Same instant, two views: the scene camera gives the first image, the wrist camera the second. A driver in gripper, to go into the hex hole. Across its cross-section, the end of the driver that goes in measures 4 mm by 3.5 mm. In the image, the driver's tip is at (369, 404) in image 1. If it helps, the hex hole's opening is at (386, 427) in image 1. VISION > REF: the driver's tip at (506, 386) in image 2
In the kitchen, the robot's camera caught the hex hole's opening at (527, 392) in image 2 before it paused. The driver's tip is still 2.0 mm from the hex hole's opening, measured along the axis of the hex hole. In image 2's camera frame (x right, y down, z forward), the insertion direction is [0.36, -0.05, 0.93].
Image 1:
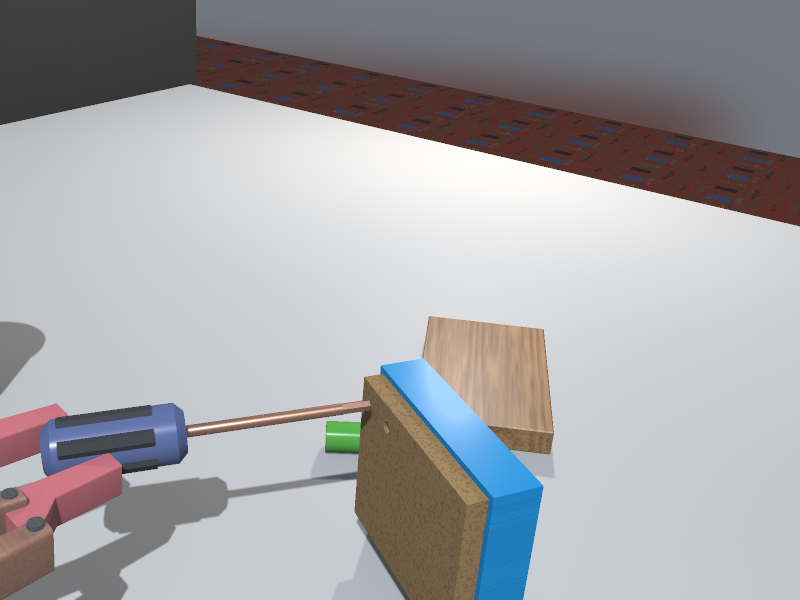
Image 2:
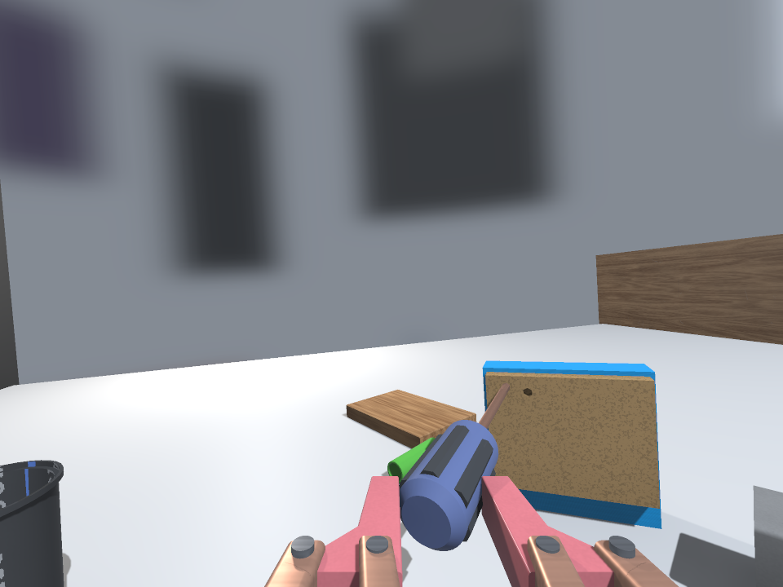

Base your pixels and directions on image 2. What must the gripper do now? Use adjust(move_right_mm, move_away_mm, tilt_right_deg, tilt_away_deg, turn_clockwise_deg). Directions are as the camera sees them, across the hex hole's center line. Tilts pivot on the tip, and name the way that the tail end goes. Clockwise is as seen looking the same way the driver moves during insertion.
adjust(10.6, 1.7, 7, -4, -6)
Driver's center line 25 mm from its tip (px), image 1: (299, 415)
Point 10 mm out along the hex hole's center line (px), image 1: (359, 432)
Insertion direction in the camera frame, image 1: [0.90, -0.12, 0.41]
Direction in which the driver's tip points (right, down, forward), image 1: [0.95, -0.11, 0.28]
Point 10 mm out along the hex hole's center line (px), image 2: (527, 398)
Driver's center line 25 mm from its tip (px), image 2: (495, 404)
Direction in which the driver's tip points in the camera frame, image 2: [0.48, -0.11, 0.87]
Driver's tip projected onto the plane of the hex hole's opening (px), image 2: (506, 385)
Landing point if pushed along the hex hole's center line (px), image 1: (375, 403)

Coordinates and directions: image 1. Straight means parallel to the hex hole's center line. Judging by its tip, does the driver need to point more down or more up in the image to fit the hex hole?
up

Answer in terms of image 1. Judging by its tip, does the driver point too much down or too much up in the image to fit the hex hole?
down

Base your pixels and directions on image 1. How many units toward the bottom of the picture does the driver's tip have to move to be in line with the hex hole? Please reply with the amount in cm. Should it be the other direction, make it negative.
0.87
